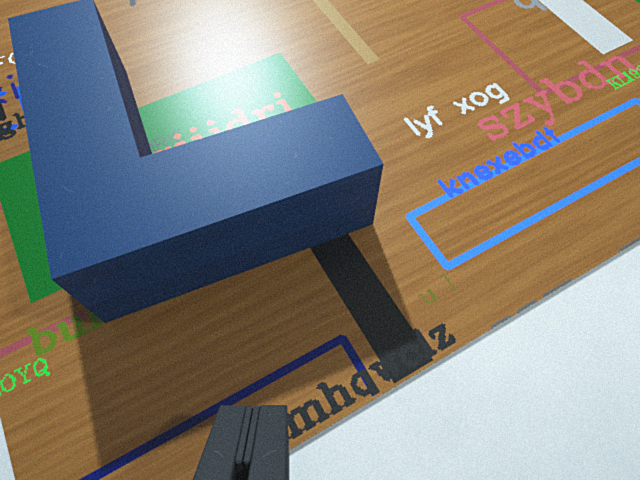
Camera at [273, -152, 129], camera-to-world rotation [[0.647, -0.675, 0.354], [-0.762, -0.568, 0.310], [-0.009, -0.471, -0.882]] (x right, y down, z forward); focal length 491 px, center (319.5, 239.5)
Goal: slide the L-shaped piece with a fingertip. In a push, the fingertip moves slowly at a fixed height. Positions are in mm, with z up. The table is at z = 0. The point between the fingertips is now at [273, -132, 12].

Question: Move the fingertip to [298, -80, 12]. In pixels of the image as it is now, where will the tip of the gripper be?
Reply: [181, 231]

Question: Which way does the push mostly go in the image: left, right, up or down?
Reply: up

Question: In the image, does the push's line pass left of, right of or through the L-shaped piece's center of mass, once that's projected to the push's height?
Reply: Through it

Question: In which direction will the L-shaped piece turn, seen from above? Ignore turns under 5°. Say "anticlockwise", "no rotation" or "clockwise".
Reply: no rotation

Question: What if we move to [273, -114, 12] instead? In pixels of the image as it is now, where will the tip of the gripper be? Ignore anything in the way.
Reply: [200, 381]
